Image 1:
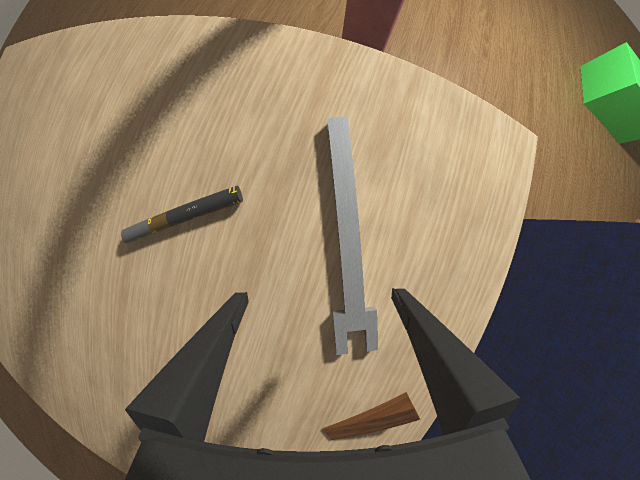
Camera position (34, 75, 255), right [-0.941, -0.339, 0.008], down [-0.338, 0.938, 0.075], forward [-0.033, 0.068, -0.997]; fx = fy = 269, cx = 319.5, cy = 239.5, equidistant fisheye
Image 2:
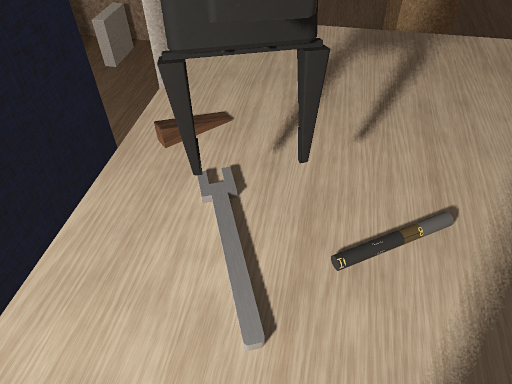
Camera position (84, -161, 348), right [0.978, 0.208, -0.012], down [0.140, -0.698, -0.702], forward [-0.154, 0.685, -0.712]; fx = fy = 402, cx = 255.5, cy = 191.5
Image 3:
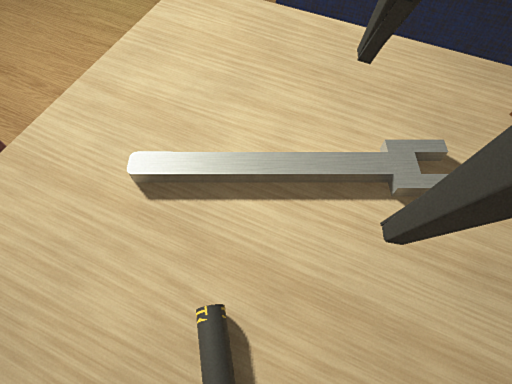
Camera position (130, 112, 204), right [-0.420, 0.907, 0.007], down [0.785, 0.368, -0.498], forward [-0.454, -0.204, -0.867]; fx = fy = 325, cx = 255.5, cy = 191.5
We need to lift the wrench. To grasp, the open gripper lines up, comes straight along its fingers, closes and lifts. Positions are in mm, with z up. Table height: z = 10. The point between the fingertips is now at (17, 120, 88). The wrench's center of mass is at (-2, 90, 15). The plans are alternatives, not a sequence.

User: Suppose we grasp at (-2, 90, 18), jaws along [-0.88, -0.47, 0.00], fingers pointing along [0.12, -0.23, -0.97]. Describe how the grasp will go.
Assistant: It's held firmly, and lifts cleanly.

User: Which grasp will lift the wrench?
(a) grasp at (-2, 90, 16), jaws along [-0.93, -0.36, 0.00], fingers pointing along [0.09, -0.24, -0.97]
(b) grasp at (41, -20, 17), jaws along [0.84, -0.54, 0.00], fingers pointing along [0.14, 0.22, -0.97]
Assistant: (a)

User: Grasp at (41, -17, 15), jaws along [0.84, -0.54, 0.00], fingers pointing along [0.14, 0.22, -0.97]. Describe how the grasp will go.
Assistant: It slips out as the fingers close.
